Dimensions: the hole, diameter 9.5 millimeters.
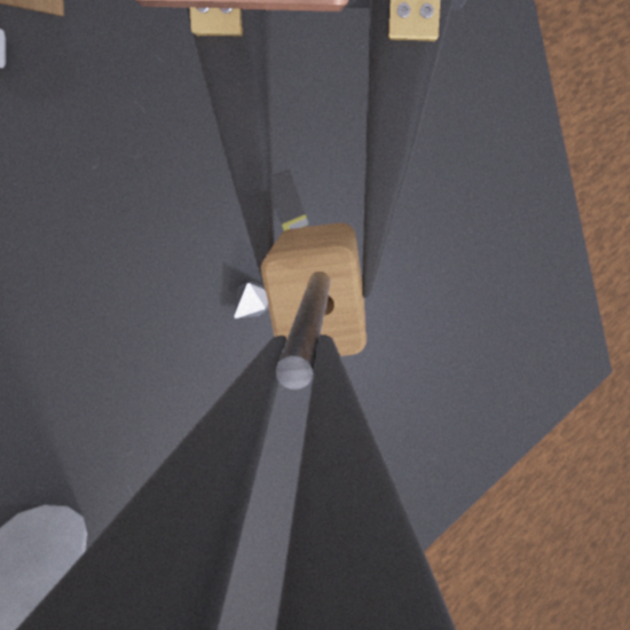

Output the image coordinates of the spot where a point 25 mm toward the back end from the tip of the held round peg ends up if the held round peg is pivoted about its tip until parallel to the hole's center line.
[313, 311]
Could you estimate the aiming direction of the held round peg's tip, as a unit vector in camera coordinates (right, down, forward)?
[0.01, -0.25, 0.97]
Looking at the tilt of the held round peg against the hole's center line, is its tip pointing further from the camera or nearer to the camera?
further
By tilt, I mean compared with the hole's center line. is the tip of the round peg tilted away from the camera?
yes
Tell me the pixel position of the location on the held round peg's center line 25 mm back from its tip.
[312, 307]
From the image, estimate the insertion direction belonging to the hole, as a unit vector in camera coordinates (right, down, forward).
[0.00, -0.30, 0.95]
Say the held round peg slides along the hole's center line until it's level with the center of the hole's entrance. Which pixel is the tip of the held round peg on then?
[321, 274]
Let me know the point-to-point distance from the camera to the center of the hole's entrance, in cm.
16.8 cm
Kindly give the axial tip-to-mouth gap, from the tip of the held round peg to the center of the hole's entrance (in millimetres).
7.5 mm
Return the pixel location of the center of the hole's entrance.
[322, 304]
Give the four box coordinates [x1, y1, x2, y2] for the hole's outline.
[310, 293, 334, 316]
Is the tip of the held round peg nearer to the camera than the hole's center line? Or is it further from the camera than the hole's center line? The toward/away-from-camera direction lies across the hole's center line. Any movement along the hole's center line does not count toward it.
nearer
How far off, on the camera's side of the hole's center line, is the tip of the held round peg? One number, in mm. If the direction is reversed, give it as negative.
12.0
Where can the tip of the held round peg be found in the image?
[319, 281]
